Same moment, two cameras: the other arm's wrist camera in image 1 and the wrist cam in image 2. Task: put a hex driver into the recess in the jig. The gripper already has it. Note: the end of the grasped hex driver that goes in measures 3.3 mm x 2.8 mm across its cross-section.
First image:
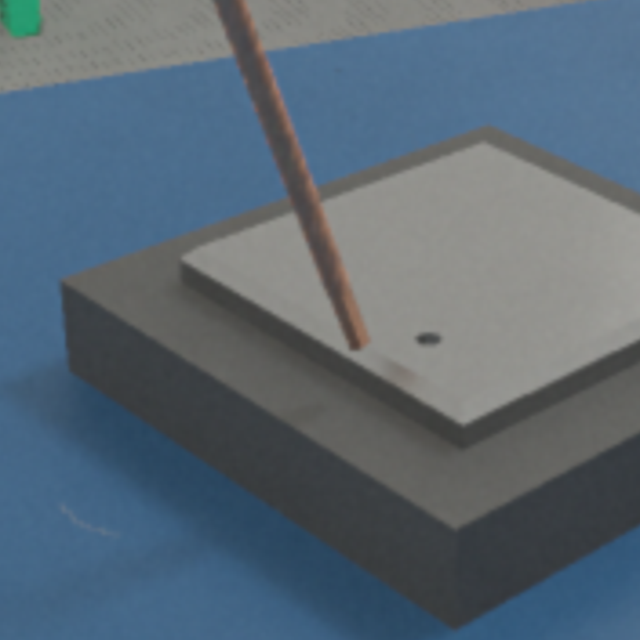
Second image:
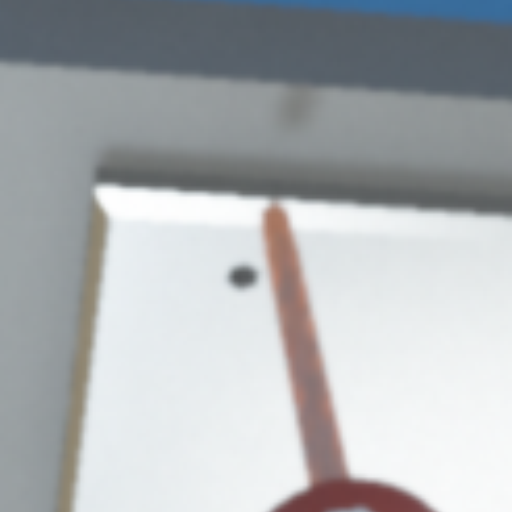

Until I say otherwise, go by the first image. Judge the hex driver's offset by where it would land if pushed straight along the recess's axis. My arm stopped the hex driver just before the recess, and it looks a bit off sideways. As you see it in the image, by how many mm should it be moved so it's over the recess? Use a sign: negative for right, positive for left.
-8.9 mm
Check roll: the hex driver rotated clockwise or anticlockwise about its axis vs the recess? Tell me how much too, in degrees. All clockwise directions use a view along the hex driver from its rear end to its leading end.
Hard to tell from this view: probably between 8° clockwise and 28° anticlockwise. I'd look again from closer, or from another side.
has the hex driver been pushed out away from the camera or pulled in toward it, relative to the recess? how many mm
pulled in toward the camera, 5.4 mm
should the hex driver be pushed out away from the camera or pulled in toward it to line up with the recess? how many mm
pushed out away from the camera, 5.4 mm
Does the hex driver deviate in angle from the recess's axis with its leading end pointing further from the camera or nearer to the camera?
further
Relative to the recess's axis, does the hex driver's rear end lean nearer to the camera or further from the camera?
nearer
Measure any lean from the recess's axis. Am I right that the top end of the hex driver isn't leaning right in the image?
Yes
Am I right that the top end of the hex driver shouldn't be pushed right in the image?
No
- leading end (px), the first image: [358, 342]
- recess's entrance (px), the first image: [428, 339]
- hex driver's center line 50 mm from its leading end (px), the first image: [243, 38]
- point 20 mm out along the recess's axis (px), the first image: [428, 202]
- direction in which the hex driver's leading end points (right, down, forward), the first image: [0.14, 0.69, 0.71]
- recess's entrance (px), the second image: [243, 277]
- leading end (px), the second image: [274, 216]
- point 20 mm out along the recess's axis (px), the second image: [255, 406]
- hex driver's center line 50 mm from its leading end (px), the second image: [312, 398]
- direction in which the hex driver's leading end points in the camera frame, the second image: [0.00, -0.31, 0.95]
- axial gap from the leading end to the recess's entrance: 0.0028 m
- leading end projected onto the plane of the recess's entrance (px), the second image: [272, 199]
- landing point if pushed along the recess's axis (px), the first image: [359, 361]
